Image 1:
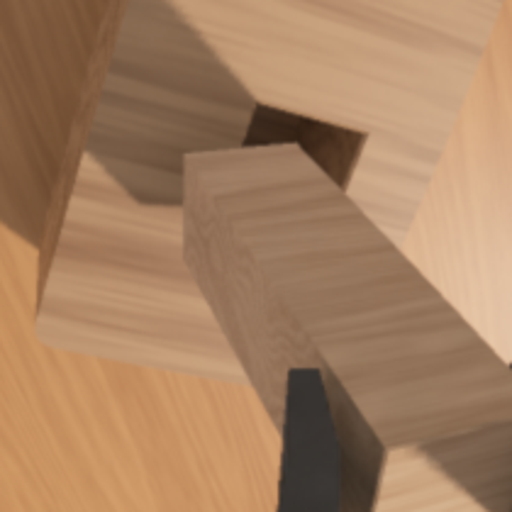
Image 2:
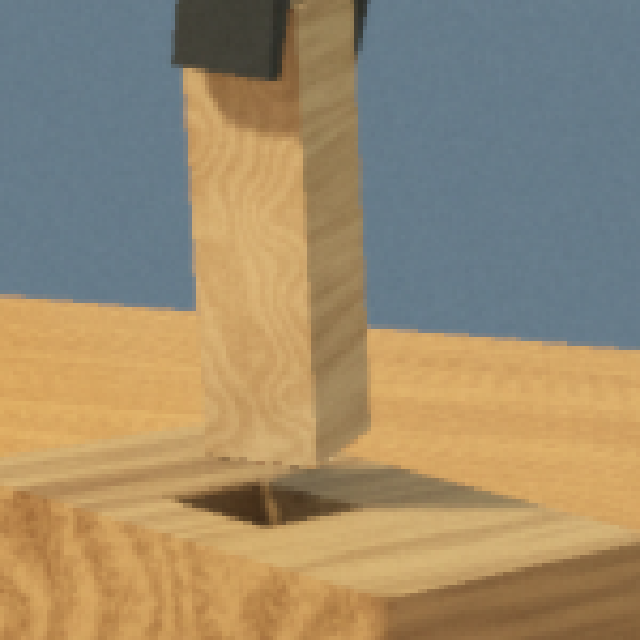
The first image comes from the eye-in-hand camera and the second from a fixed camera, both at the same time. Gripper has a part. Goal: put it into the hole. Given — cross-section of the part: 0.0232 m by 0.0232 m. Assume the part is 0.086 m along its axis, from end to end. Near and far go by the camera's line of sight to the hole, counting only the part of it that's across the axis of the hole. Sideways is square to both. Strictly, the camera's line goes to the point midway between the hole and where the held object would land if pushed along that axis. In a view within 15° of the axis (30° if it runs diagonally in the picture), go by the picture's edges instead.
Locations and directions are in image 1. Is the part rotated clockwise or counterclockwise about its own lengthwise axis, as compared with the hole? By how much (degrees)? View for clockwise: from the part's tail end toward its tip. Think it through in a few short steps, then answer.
Across its tip, its midline runs from (182, 206) to (291, 194)
Matched to the hole, that would run from (185, 190) to (287, 209)
So it's rolled about 17° counterclockwise
Answer: 17 degrees counterclockwise
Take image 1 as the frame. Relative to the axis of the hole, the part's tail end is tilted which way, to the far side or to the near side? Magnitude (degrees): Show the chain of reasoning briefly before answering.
If it were straight, the part would be seen about 26° from end-on
It's seen about 33° from end-on
Its tail end leans 33 - 26 = 7° to the far side, so its tip points to the near side
Answer: 7 degrees to the far side
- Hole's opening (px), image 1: (292, 172)
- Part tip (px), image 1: (238, 200)
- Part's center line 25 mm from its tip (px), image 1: (282, 260)
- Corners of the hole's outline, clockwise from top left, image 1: (257, 103), (365, 134), (324, 236), (219, 210)
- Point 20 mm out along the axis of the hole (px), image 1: (316, 211)
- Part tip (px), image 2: (288, 443)
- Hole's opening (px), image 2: (263, 503)
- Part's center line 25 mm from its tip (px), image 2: (282, 316)
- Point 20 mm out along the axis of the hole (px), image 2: (269, 397)
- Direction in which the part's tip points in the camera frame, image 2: [0.05, 0.93, 0.37]
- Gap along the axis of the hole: 8.7 mm
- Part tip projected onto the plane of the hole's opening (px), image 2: (286, 488)
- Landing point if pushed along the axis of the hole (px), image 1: (230, 183)
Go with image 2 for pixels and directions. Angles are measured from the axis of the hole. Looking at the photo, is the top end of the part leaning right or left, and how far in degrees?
Left, 6°
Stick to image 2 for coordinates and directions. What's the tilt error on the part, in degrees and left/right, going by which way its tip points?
6° right
